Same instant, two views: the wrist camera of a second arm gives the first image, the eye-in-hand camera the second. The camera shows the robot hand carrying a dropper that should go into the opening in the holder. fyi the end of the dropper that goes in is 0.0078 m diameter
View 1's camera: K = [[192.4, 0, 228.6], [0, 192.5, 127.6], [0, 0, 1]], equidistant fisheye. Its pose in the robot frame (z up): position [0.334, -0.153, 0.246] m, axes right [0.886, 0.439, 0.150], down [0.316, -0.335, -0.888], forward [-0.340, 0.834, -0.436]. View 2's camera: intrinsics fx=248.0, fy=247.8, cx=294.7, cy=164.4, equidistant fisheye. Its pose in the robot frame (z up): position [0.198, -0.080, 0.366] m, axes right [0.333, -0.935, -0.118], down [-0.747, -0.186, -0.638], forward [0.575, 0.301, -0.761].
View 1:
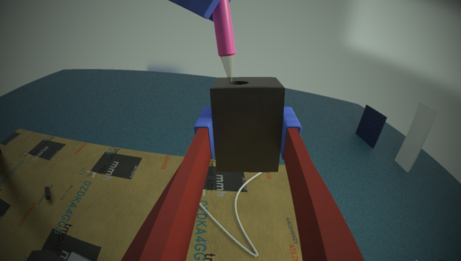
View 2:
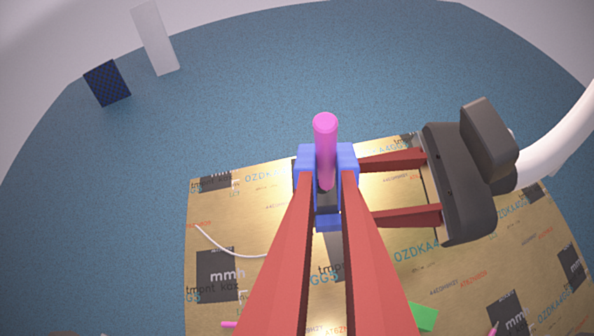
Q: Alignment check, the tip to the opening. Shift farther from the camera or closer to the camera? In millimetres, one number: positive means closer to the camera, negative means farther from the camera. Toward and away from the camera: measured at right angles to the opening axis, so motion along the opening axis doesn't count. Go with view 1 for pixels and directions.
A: -2.5
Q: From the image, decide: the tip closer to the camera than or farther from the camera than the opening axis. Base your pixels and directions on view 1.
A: Closer
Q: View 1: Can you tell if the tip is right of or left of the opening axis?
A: Left
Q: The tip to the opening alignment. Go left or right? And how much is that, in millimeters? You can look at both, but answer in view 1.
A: Right, 4.5 mm
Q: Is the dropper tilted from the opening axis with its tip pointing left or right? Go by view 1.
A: Right
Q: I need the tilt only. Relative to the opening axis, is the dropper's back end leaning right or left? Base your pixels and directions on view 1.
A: Left
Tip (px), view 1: (230, 81)
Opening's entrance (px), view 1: (238, 82)
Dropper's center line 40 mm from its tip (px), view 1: (221, 13)
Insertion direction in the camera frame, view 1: [0.04, 0.91, 0.41]
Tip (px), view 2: (326, 190)
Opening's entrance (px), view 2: (322, 186)
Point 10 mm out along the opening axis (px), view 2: (321, 180)
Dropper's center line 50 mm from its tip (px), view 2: (326, 160)
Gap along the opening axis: 1.3 mm
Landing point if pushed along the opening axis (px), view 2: (326, 191)
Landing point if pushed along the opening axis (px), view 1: (230, 83)
